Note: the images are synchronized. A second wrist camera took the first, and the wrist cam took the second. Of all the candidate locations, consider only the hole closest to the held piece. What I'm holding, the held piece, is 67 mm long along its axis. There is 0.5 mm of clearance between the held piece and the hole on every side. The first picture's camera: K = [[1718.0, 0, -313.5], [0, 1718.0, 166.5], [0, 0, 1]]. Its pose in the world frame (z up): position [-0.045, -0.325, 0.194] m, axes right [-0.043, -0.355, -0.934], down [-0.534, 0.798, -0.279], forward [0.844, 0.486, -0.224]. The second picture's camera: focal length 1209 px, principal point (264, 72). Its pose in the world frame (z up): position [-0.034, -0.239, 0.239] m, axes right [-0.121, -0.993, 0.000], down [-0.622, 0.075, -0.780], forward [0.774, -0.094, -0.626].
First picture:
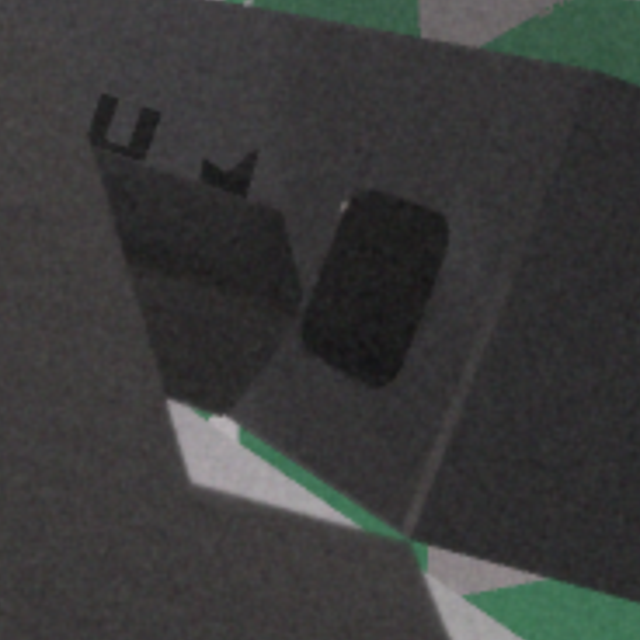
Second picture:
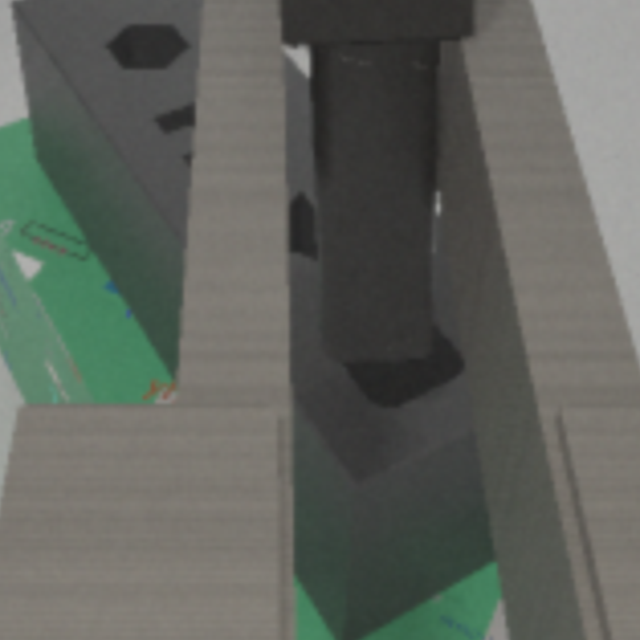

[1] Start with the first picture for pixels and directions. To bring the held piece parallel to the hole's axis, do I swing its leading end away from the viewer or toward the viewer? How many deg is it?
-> 8 degrees away
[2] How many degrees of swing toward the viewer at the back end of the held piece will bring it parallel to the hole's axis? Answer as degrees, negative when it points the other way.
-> 8
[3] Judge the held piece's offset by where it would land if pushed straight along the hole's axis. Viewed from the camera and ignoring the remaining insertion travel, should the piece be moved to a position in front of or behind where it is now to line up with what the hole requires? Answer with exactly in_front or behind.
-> behind
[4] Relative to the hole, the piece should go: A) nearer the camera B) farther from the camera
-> B
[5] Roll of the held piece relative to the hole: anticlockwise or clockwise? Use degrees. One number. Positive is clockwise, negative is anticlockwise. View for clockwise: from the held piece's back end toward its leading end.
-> 30
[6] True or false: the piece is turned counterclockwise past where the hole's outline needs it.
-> False
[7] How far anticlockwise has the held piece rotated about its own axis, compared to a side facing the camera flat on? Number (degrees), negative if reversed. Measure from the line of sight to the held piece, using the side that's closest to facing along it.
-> -35
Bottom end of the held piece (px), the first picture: (248, 312)
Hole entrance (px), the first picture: (368, 284)
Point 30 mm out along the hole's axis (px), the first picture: (45, 183)
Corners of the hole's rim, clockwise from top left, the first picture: (351, 182), (457, 218), (388, 396), (290, 343)
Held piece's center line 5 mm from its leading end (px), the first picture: (191, 292)
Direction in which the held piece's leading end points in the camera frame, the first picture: [0.94, 0.32, 0.09]
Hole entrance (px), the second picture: (395, 350)
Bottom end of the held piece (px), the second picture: (374, 321)
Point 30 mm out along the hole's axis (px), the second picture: (413, 191)
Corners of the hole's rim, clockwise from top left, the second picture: (320, 334), (409, 292), (473, 367), (381, 413)
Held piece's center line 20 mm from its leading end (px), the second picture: (373, 196)
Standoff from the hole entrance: 10.2 mm
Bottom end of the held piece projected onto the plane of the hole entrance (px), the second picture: (370, 371)
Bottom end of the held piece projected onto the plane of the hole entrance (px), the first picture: (355, 344)
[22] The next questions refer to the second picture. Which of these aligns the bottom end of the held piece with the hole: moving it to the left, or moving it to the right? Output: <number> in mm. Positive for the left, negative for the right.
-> -3.1
